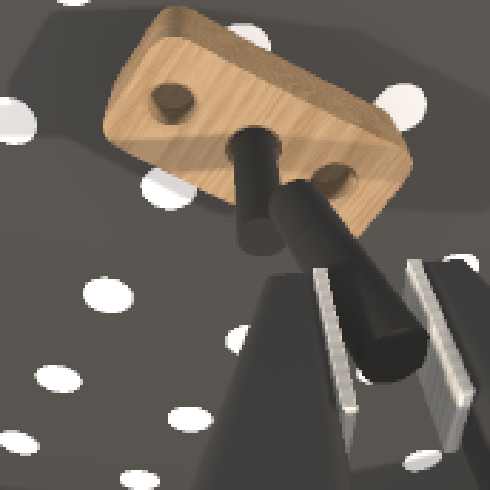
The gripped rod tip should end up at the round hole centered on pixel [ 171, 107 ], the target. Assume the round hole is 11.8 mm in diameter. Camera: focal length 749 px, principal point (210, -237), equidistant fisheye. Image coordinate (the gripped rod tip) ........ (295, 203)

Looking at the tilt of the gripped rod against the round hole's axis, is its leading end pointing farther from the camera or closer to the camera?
Farther

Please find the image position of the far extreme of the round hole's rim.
(172, 127)

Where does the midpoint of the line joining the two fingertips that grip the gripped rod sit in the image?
(363, 293)

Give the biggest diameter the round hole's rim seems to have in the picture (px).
49 px

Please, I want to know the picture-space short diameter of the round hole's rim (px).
42 px

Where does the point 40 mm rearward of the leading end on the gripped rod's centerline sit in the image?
(374, 324)

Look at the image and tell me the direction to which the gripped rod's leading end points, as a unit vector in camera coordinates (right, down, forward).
[-0.19, 0.07, 0.98]

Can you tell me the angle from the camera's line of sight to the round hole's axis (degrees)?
27°

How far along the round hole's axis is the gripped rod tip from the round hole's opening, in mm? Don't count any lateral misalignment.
44.2 mm

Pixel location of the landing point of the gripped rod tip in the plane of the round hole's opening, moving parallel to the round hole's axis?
(276, 102)

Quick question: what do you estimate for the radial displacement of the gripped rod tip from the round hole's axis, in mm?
25.5 mm
